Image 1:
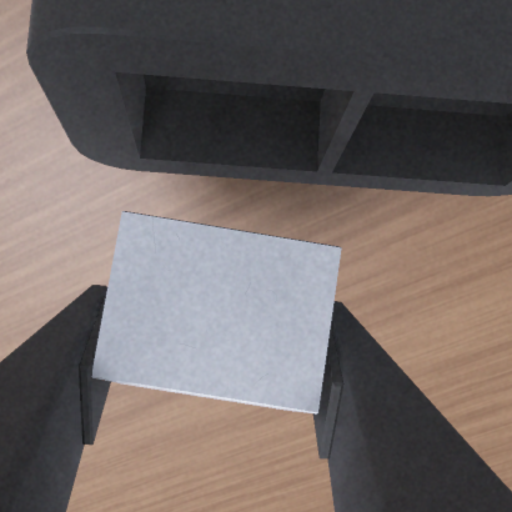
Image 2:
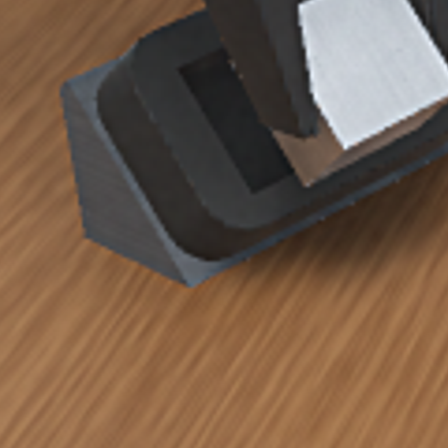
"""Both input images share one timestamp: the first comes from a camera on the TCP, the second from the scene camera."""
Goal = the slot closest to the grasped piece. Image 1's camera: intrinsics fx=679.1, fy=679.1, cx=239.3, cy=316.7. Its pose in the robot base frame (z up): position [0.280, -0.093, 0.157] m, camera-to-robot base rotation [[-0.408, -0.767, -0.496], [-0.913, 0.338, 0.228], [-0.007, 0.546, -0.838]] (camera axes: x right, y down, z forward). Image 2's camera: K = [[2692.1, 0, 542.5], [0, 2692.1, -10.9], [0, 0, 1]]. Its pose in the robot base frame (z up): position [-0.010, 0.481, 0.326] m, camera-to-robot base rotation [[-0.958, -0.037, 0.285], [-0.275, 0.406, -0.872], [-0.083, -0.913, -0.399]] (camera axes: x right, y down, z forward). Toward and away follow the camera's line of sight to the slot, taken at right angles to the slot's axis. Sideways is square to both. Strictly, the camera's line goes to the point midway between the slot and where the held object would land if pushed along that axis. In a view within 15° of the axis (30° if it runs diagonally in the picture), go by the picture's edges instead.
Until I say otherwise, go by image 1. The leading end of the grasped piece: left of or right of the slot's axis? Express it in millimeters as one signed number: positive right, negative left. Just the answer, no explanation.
1.1

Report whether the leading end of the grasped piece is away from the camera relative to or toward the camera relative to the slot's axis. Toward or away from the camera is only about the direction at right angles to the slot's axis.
Away

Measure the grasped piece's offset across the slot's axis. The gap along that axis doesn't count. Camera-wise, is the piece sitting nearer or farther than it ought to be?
farther

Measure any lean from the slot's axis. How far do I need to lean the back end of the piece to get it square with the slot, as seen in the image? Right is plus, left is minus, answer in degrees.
5°

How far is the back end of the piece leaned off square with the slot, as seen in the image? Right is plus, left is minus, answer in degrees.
-5°
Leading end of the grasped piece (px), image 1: (229, 252)
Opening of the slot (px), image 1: (231, 129)
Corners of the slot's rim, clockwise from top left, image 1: (115, 72), (354, 91), (317, 171), (139, 158)
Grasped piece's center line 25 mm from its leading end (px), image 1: (207, 385)
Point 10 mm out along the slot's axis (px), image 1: (228, 183)
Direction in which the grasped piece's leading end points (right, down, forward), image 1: [0.16, -0.98, 0.13]
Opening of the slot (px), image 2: (270, 104)
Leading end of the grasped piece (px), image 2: (325, 95)
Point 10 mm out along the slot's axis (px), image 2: (287, 88)
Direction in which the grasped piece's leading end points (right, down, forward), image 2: [-0.42, 0.38, 0.82]
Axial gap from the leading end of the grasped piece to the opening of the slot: 20.8 mm
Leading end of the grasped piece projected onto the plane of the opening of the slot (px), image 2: (289, 127)
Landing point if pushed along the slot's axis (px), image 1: (236, 145)
